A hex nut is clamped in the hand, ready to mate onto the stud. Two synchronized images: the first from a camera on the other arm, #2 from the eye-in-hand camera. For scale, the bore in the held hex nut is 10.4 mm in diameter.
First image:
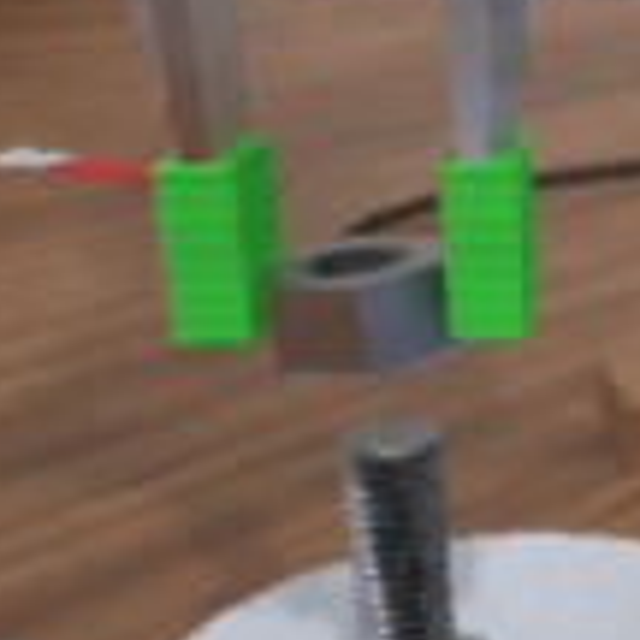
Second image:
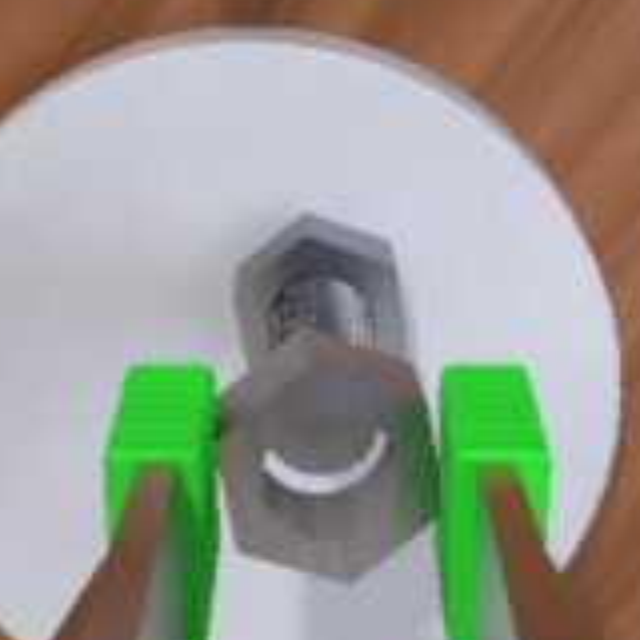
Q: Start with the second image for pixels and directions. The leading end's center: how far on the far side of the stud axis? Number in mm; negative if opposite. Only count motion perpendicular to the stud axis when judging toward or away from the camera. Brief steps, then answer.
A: The second image: leading end at [320, 433], stud at [320, 426]
The first image: leading end at [372, 350], stud at [388, 434]
Let g be the gap along the axis, d the offset away from the second image's camera, and s the offset to the right in the second image
s ≈ 0.1 mm
In the second image it looks 0.5 mm out along the axis: 0.4 g + 0.92 d = 0.5
In the first image it looks 7.9 mm out along the axis: 0.94 g + 0.34 d + 0.06 s = 7.9
Solving: g = 9.7 mm, d = -3.7 mm
Final answer: -3.7
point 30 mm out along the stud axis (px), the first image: [358, 121]
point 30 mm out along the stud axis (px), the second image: [318, 600]
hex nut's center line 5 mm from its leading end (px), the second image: [327, 459]
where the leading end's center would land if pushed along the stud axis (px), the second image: [321, 386]
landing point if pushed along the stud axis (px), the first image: [382, 448]
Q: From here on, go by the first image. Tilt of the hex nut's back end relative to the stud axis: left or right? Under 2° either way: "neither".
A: left
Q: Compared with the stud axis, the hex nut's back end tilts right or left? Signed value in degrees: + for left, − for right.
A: 5
